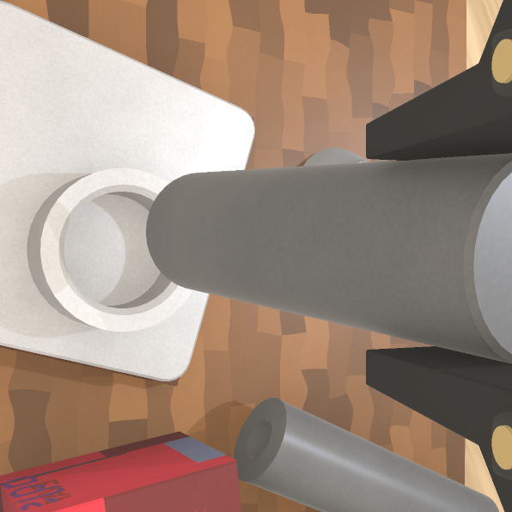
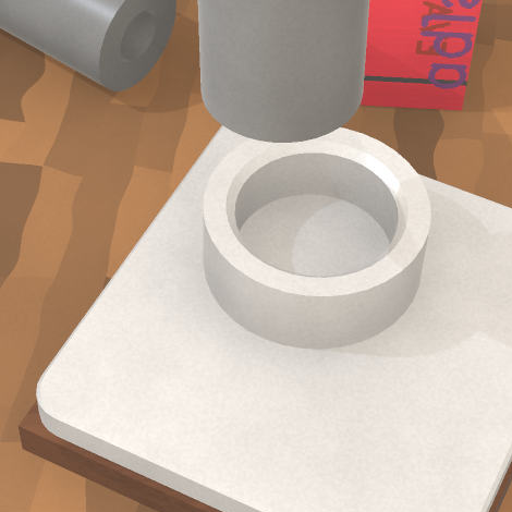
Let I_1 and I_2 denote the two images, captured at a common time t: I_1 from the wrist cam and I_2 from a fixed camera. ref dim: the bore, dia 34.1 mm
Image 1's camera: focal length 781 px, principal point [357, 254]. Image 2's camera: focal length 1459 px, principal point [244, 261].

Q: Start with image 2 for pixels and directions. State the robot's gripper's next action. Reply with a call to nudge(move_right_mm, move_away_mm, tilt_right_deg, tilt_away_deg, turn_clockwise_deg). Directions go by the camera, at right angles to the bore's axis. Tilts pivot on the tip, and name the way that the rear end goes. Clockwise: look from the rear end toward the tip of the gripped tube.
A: nudge(8.4, 3.8, 2, -4, 0)
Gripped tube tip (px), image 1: [203, 231]
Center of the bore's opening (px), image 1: [126, 249]
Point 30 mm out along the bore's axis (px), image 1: [163, 249]
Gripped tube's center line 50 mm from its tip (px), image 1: [307, 240]
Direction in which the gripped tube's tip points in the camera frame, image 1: [-0.58, -0.06, 0.81]
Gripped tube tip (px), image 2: [281, 88]
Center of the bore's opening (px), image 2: [316, 206]
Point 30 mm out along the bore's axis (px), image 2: [325, 102]
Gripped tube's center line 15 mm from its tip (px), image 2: [283, 23]
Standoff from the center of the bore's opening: 36.8 mm
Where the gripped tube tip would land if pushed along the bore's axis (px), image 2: [275, 217]
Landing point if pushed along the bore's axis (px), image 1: [153, 234]
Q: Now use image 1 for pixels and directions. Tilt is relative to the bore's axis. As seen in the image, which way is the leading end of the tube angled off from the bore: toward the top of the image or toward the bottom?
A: top
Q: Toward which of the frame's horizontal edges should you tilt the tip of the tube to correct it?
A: Toward the bottom edge
